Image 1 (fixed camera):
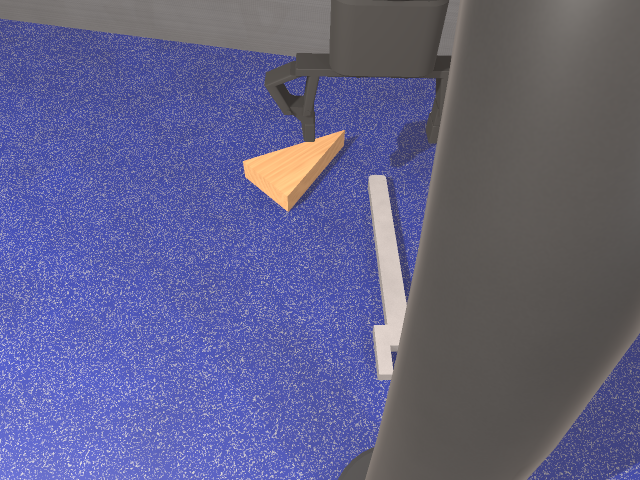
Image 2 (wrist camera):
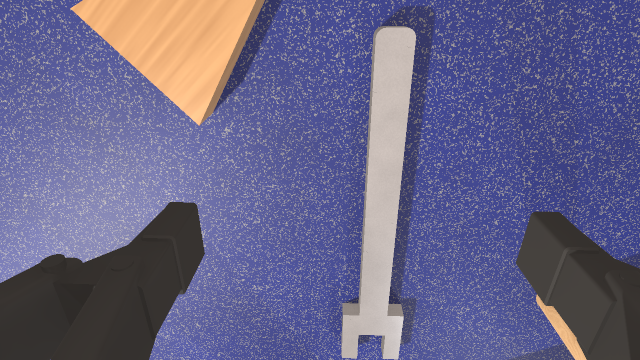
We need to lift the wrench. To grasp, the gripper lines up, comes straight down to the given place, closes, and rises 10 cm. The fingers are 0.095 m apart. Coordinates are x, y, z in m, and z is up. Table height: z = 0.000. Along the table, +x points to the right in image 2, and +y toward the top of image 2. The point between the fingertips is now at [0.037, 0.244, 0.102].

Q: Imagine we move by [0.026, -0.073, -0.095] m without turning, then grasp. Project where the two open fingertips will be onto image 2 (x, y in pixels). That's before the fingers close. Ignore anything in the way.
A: [309, 242] and [464, 246]

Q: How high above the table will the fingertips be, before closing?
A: 0.007 m

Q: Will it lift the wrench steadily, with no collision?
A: Yes

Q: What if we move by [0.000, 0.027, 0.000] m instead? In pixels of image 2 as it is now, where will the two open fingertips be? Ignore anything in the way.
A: [187, 146] and [547, 154]

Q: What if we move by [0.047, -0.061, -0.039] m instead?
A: [348, 294] and [555, 300]
